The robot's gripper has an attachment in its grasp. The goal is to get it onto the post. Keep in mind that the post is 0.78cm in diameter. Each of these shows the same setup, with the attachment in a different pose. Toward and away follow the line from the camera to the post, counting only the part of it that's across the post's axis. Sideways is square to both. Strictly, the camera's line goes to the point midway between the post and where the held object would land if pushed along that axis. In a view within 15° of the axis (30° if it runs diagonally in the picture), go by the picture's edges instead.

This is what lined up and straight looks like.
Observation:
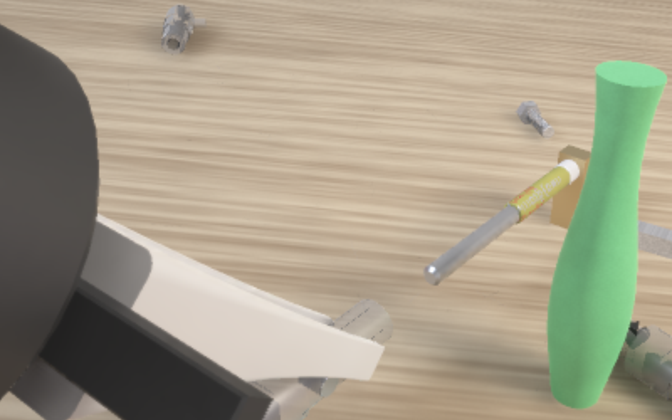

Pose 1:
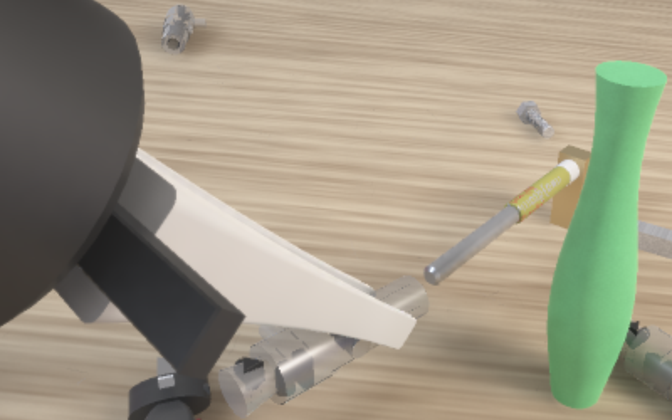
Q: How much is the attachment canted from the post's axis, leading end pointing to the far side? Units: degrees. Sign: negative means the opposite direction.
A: -6.0
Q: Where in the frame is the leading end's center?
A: (414, 295)
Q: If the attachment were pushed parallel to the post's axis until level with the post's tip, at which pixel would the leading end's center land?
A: (429, 283)
